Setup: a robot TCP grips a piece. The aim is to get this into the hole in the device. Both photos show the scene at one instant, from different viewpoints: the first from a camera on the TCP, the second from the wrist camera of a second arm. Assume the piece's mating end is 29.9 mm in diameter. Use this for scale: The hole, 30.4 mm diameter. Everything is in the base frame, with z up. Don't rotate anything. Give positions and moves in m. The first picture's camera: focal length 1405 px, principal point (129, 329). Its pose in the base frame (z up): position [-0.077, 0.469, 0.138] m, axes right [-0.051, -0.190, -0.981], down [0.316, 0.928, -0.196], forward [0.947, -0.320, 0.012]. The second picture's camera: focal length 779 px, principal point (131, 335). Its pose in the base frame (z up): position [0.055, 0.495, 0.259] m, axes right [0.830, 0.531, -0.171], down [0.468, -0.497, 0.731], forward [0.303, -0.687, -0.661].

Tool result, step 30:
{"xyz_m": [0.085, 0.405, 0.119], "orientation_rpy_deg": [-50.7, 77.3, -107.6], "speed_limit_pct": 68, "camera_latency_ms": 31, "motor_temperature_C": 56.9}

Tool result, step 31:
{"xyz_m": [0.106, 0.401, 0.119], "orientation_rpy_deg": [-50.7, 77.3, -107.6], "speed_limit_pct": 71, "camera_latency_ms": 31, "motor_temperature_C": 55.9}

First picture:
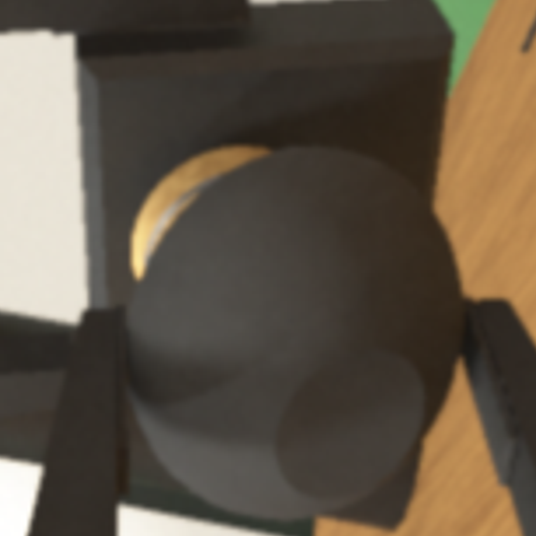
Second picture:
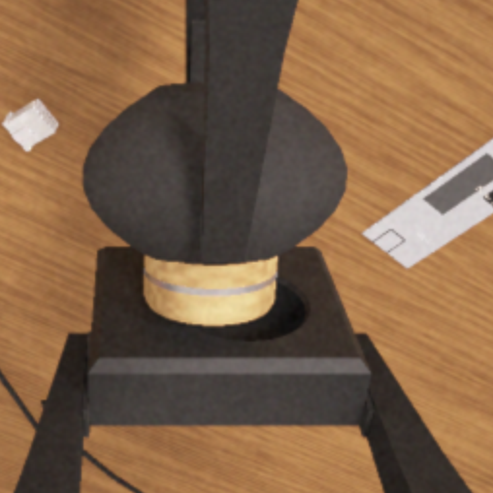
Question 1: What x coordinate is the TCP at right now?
0.106 m

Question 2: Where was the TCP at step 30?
[0.085, 0.405, 0.119]
